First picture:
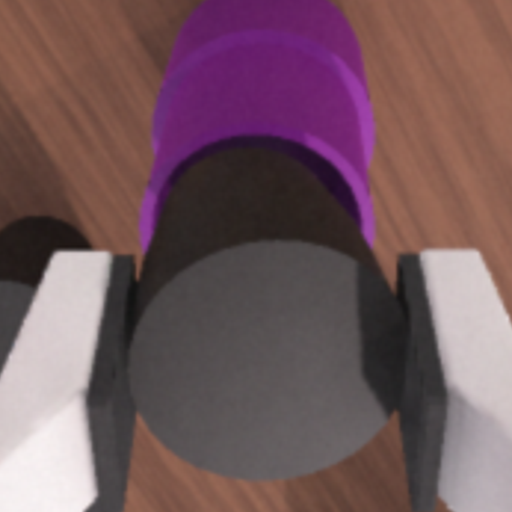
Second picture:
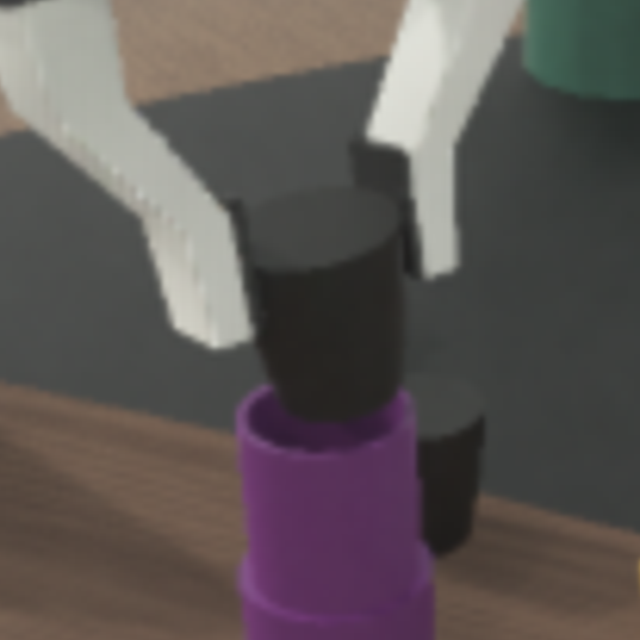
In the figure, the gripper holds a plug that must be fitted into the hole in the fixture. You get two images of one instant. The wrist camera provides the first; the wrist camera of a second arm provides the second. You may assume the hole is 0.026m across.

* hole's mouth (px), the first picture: [256, 231]
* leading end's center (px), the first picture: [246, 226]
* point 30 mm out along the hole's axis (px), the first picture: [247, 373]
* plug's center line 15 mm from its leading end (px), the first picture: [258, 291]
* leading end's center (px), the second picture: [340, 387]
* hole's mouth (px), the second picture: [325, 412]
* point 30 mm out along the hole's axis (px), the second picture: [314, 242]
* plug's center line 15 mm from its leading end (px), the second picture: [326, 306]
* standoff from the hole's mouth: 5.7 mm
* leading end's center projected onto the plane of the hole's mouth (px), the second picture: [342, 418]
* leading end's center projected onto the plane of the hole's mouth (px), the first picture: [248, 205]
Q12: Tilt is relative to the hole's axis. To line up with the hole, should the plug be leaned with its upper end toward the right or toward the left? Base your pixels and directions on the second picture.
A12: Its upper end should be leaned toward the right.
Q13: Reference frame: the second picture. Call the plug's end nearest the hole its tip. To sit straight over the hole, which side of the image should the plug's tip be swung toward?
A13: Left
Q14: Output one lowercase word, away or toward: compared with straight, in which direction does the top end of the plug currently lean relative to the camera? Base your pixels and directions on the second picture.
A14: toward
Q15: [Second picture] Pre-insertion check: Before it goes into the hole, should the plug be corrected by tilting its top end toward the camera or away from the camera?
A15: Its top end should be tilted 4° away from the camera.
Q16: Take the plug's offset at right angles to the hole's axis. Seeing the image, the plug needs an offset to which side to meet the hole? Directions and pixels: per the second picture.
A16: The left
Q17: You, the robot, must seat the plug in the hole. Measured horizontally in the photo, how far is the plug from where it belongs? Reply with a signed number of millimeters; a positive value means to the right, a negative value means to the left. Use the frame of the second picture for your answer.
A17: +2.7 mm
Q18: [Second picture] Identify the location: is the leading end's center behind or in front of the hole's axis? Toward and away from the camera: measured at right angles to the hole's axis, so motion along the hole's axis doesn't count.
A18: in front
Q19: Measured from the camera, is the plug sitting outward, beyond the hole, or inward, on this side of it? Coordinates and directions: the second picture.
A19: Inward
